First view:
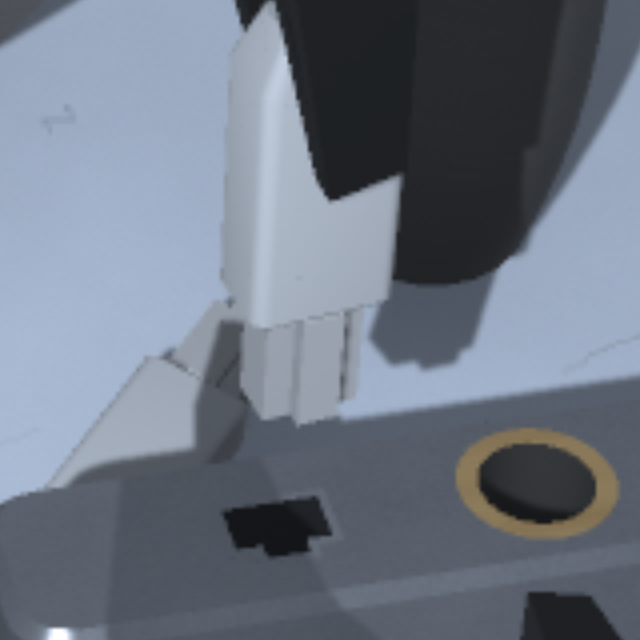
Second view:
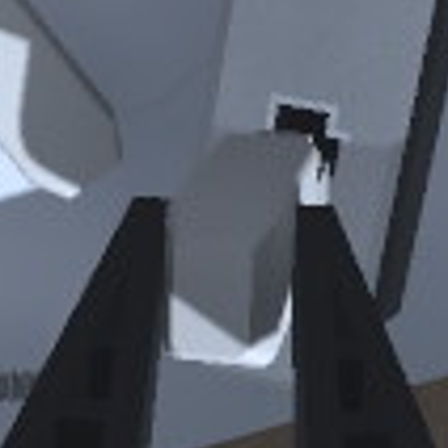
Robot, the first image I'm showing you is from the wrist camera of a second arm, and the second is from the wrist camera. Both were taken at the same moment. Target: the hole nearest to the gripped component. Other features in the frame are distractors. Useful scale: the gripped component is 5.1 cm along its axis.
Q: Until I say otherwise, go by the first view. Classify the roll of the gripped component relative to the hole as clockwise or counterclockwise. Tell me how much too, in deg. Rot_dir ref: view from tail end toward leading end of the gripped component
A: 7° counterclockwise
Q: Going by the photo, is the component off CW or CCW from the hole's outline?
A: It's off 7° CCW.
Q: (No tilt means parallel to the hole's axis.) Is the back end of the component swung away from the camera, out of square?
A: Yes
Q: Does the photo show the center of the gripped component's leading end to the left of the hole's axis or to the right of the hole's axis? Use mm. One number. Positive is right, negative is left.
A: 1.2
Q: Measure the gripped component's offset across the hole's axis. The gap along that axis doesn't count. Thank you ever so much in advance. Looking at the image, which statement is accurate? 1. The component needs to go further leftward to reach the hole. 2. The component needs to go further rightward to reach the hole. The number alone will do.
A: 1
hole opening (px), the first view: [276, 522]
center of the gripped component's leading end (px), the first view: [297, 393]
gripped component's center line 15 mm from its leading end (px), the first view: [305, 289]
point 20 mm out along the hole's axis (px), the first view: [287, 398]
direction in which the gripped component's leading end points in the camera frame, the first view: [0.04, 0.72, 0.70]
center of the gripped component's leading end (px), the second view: [283, 177]
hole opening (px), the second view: [295, 150]
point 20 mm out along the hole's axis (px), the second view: [281, 186]
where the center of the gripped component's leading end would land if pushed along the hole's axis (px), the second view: [297, 141]
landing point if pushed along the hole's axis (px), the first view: [286, 521]
